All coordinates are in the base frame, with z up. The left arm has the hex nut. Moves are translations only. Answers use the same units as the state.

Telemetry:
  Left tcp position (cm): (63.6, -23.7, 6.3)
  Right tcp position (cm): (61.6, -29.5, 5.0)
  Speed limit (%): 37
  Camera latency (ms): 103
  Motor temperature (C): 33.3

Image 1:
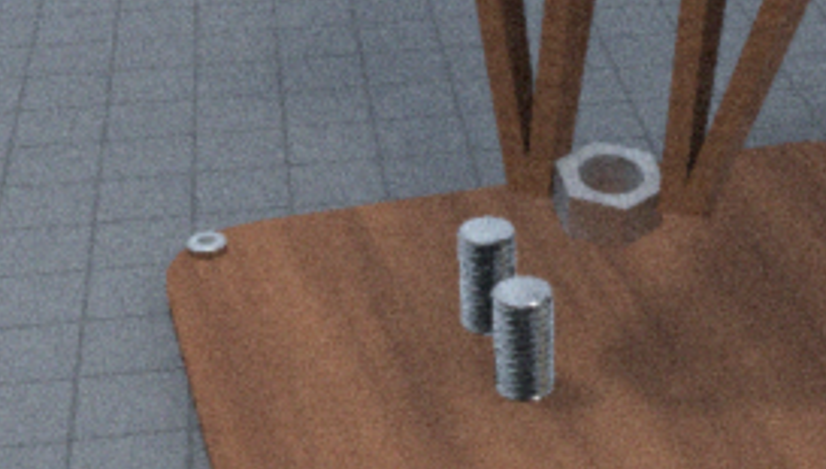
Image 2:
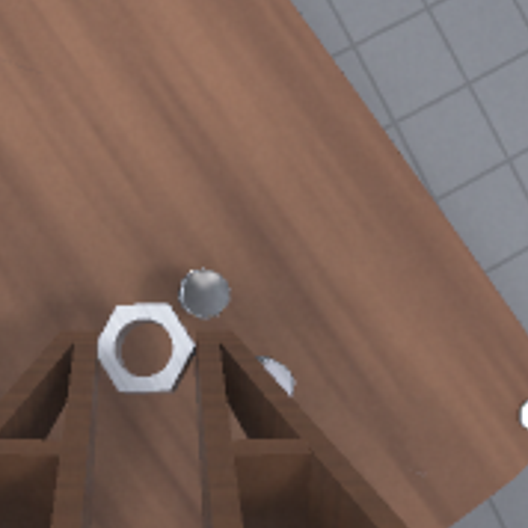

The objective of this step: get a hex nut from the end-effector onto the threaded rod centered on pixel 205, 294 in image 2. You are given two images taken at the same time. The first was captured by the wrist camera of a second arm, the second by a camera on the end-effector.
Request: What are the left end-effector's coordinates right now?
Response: (63.6, -23.7, 6.3)

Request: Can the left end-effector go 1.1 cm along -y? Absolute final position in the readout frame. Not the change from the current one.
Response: (63.6, -24.8, 6.3)
